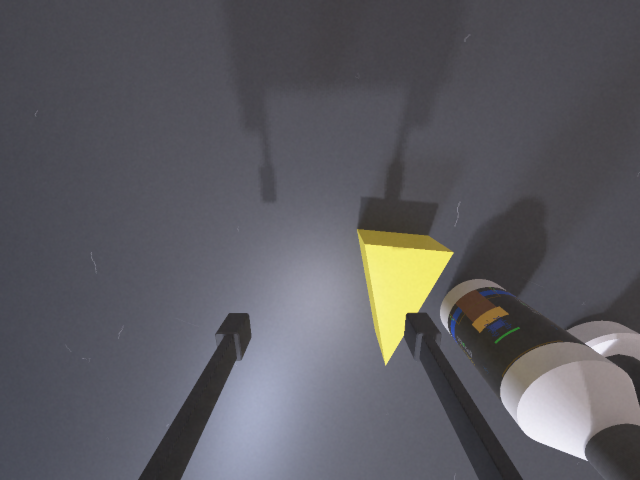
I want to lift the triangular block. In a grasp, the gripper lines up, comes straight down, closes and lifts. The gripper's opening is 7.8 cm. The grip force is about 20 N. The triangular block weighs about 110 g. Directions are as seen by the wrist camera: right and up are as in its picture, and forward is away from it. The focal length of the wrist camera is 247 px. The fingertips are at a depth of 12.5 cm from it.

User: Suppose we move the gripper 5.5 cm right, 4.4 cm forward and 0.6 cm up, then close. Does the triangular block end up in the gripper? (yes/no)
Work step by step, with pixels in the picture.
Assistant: Open fingertips: (347, 294) and (462, 293)
Their height above the table: 4.6 cm
Way in: clear.
Between the pads: nothing. They close 0.4 cm short of it.
Answer: no

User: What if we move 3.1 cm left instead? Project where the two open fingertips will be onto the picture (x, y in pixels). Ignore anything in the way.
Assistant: (189, 325) and (342, 325)

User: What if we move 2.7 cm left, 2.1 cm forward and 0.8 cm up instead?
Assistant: (215, 300) and (346, 300)

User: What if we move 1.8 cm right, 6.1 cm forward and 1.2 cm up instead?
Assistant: (297, 282) and (400, 281)

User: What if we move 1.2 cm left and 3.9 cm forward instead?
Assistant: (248, 305) and (365, 305)

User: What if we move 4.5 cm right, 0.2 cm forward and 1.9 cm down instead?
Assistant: (337, 361) and (489, 361)

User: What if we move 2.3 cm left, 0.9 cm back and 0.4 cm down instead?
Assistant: (197, 340) and (362, 340)

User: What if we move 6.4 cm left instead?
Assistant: (125, 325) and (277, 325)
